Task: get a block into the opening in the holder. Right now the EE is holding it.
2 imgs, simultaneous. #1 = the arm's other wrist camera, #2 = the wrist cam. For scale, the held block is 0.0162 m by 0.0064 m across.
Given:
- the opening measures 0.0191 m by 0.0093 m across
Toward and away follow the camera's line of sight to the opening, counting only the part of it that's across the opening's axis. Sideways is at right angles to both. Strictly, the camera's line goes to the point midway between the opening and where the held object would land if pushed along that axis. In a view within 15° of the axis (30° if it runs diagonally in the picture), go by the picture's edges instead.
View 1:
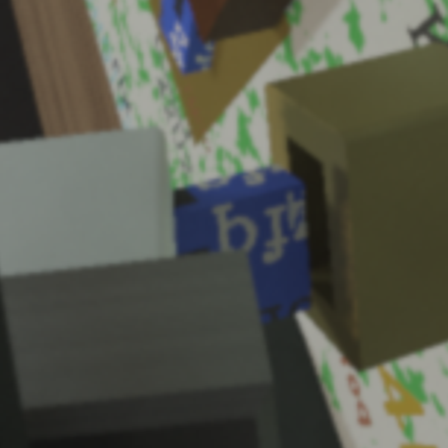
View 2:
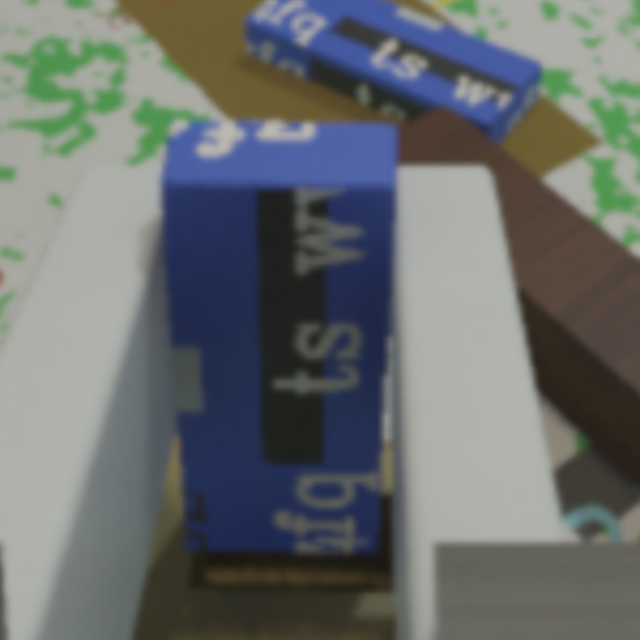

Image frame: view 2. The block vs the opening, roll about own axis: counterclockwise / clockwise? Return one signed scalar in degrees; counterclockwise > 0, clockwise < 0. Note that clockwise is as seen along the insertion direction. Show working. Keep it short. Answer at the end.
Across its leading end, its midline runs from (190,516) to (376,519)
Matched to the opening, that would run from (191,514) to (376,521)
So it's rolled about 1° counterclockwise
Final answer: 1
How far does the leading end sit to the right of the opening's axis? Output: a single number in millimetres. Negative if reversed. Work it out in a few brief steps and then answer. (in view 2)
Leading end at (283,517), opening at (304,539)
Gap along the axis ≈ 1.6 mm
Pushed straight in, it lands at (284,528)
Its miss has a component of 19.3 px left
Scale that way ≈ 11.5 px/mm
Offset = 19.3 / 11.5 = 1.7 mm
Final answer: -1.7
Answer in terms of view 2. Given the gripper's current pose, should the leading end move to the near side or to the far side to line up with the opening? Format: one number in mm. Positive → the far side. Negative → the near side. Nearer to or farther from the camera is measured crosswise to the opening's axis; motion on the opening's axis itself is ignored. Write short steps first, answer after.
View 2: leading end at (283,517), opening at (304,539)
View 1: leading end at (295,234), opening at (310,221)
Let g be the gap along the axis, d the offset away from view 2's camera, and s the offset to the right in view 2
s ≈ -1.7 mm
In view 2 it looks 1.8 mm out along the axis: 0.54 g + 0.84 d + 0.01 s = 1.8
In view 1 it looks 2.1 mm out along the axis: 0.93 g + 0.34 d - 0.16 s = 2.1
Solving: g = 1.5 mm, d = 1.2 mm
Final answer: -1.2
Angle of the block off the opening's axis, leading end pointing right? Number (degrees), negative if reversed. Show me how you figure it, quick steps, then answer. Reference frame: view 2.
Leading end at (283,517)
30 mm back along its center line: (282,283)
If it were straight, that would be at (269,276)
The difference has a component of 12.0 px right
At about 13.31 px/mm, that's 12.0 / 13.31 = 0.9 mm
Its rear end leans asin(0.9 / 30) = 2° that way, so its leading end points left
Final answer: -2
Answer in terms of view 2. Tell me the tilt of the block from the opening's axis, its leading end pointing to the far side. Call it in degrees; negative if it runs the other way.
1
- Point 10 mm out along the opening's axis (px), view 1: (233,243)
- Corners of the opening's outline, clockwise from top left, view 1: (285,134), (323,163), (335,312), (298,273)
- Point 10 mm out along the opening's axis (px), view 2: (301,467)
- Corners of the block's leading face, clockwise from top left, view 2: (194,482), (376,485), (377,554), (186,551)
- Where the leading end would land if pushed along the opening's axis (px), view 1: (307,231)
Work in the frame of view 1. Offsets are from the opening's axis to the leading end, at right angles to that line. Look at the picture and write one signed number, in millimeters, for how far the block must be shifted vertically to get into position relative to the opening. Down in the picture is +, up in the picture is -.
-1.0 mm
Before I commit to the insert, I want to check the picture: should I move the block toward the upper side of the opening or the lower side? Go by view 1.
Move it toward the upper side in the picture.
